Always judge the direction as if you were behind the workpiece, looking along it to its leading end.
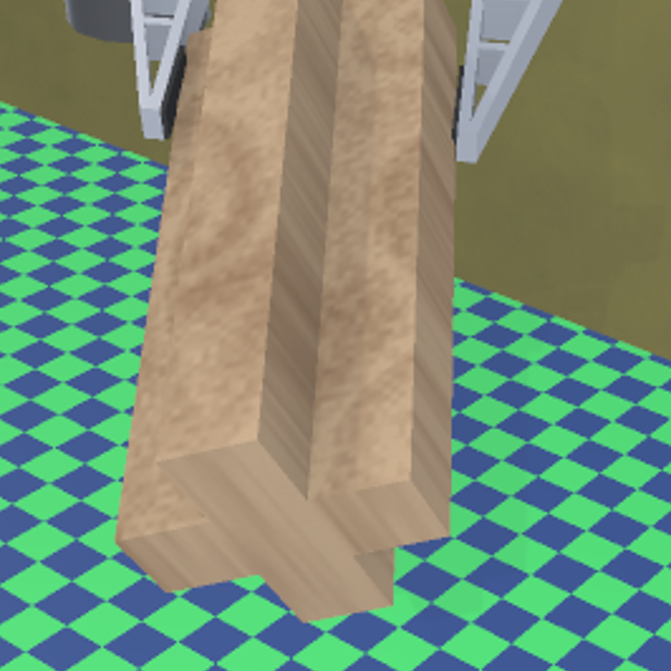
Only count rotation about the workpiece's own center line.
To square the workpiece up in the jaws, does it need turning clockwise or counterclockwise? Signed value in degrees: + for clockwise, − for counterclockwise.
-22

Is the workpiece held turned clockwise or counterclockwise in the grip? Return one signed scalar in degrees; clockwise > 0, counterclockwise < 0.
22
